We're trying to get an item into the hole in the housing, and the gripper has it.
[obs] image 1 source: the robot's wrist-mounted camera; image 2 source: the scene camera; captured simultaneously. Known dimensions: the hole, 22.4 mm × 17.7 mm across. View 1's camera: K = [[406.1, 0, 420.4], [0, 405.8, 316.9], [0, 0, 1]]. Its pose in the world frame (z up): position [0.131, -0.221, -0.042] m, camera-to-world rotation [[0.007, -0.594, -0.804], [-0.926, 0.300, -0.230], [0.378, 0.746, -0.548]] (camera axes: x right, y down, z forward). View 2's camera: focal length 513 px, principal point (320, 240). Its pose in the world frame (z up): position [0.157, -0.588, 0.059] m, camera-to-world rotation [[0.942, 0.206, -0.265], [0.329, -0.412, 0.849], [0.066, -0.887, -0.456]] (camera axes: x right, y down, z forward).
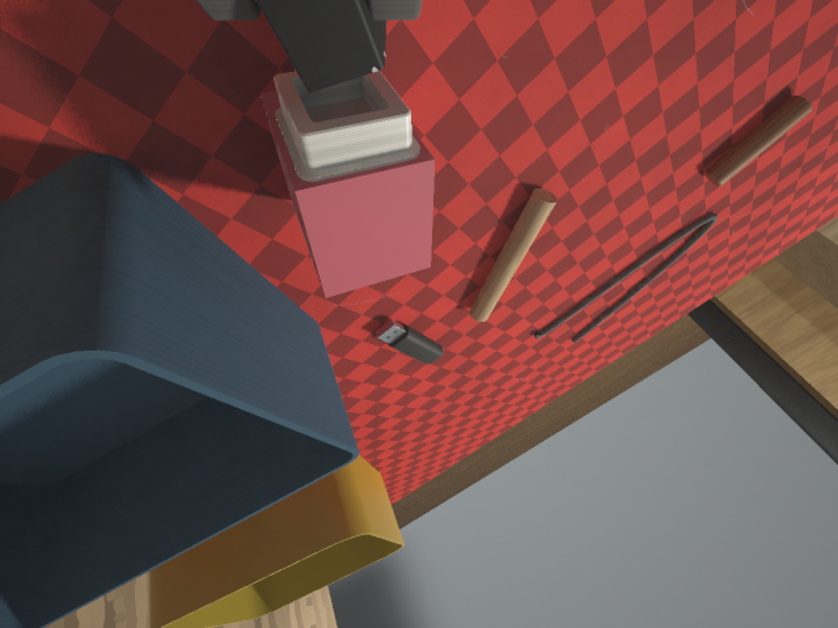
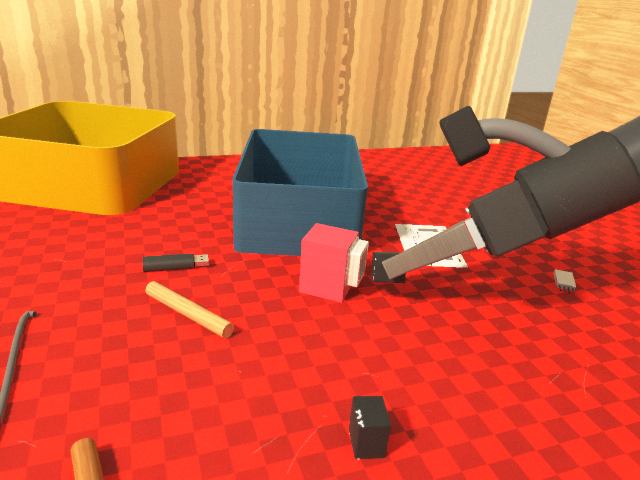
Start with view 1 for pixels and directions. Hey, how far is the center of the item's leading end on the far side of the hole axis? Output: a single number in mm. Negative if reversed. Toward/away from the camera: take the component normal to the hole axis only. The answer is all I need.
-1.3

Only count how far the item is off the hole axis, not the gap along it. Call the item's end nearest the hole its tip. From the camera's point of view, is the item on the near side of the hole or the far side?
The near side.

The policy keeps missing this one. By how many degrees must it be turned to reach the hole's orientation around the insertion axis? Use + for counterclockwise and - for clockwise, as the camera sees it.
22°

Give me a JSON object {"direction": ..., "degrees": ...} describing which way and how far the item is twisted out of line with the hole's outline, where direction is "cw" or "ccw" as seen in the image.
{"direction": "cw", "degrees": 22}

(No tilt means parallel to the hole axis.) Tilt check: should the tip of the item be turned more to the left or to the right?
left

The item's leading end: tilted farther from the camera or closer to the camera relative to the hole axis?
Farther

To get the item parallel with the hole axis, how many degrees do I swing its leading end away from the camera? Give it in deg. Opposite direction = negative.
-5
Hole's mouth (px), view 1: (338, 92)
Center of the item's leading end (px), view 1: (348, 51)
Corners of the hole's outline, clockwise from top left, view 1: (290, 78), (361, 66), (391, 108), (312, 123)
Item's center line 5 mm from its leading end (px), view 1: (337, 26)
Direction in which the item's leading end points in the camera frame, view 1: [0.29, 0.45, 0.84]
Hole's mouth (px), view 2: (363, 264)
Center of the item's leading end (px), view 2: (373, 266)
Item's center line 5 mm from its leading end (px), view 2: (379, 266)
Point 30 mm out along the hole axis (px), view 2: (400, 272)
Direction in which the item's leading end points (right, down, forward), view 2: [-1.00, -0.05, -0.02]
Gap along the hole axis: 8.8 mm
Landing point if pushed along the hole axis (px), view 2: (362, 263)
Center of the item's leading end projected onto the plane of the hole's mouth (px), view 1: (353, 94)
